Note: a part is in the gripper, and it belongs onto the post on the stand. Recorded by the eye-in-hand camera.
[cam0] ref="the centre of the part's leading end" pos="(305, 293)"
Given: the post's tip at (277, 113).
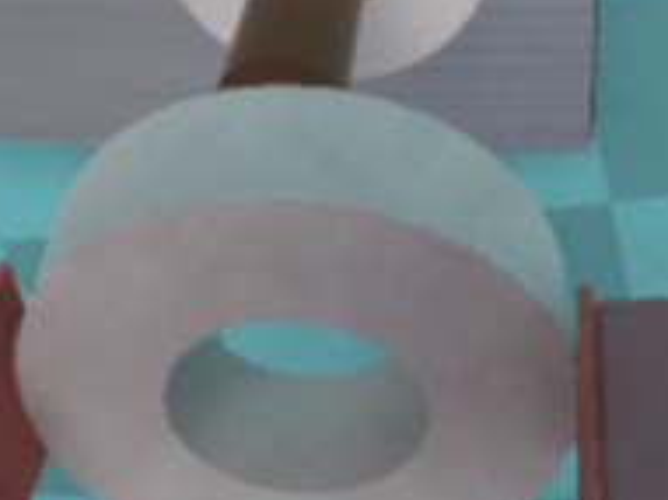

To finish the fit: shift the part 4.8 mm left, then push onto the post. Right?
No. Swing the part's tail end 3° left, pivoting on its leading end. Then make that move, and push it straight on.
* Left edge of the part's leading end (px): (52, 242)
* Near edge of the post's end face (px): (288, 60)
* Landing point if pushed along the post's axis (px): (335, 122)
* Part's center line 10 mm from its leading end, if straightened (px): (287, 401)
